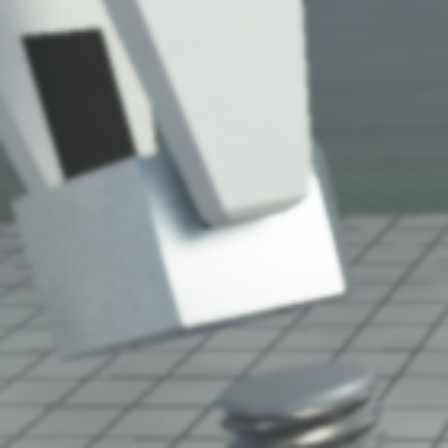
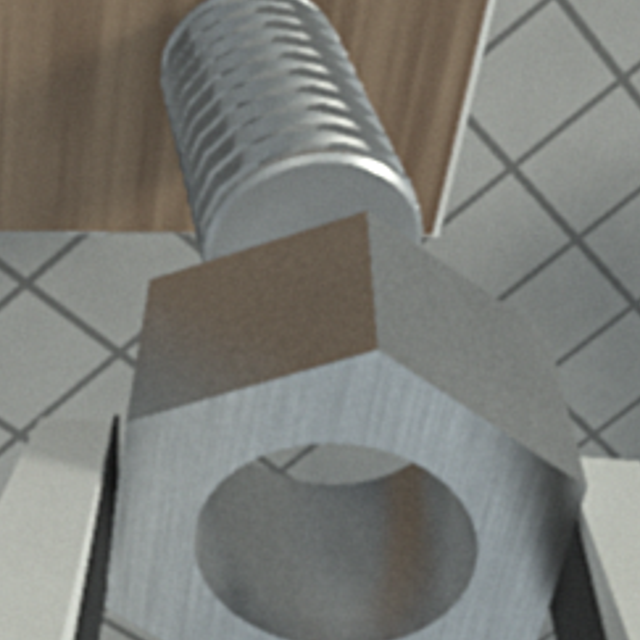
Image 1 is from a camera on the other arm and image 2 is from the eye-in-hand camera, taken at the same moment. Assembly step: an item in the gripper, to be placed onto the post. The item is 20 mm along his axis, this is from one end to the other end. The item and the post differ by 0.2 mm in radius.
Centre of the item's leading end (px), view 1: (216, 326)
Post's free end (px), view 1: (294, 382)
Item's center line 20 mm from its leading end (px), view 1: (174, 175)
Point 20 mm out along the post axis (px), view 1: (265, 238)
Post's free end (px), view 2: (315, 250)
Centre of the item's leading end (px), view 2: (329, 392)
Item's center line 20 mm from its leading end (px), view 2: (334, 546)
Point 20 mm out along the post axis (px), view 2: (362, 383)
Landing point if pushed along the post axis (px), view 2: (308, 326)
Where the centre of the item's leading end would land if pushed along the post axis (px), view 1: (233, 400)

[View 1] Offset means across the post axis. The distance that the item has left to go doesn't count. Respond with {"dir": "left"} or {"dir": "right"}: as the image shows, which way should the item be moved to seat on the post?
{"dir": "right"}

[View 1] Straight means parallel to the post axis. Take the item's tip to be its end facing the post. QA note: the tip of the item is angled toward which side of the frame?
Right

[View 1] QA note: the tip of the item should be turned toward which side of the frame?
Left

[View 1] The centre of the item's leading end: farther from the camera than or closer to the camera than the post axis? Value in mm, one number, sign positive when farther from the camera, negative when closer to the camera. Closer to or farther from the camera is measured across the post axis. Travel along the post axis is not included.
-4.4

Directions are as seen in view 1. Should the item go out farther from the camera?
Yes

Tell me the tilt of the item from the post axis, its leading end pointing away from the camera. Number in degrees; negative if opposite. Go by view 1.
-11

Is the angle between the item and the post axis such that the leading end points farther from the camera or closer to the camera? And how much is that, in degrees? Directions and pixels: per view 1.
Closer, 11°

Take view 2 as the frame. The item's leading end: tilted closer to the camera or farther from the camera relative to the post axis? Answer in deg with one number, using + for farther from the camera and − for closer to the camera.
6

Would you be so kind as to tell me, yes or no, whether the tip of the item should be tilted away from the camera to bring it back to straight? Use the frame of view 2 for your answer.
No
